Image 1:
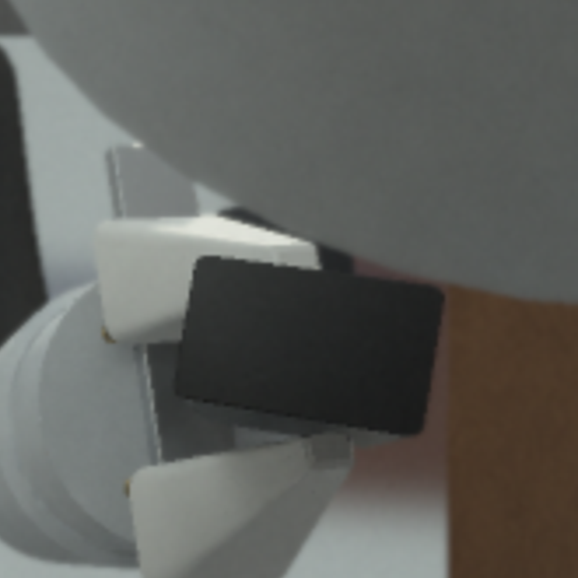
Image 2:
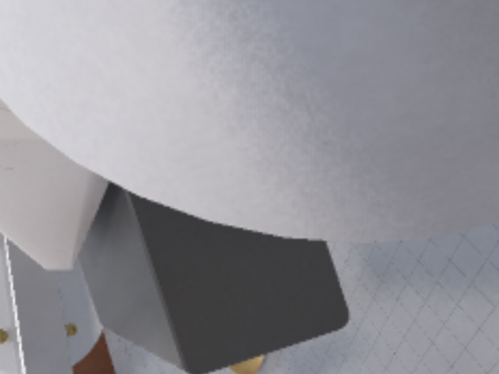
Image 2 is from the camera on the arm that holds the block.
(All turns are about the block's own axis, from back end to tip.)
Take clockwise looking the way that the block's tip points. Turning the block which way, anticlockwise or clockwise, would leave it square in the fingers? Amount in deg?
clockwise, 19 degrees
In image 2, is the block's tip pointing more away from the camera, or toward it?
away
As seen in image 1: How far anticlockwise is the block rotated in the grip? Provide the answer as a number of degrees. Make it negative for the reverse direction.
-19
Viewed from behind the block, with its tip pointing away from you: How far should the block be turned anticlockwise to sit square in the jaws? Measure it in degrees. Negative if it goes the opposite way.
-19
